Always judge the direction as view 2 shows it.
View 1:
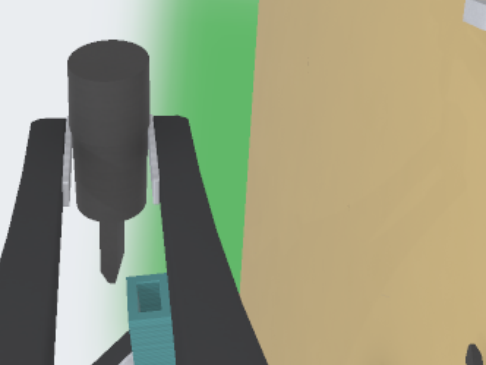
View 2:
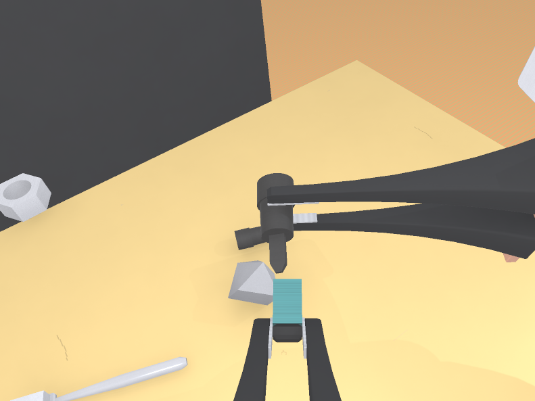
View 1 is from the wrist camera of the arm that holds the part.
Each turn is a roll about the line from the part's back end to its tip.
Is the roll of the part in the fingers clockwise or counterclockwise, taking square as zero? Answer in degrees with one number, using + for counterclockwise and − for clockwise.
12

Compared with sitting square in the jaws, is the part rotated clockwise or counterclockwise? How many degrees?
counterclockwise, 12°

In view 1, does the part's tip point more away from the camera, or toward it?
away
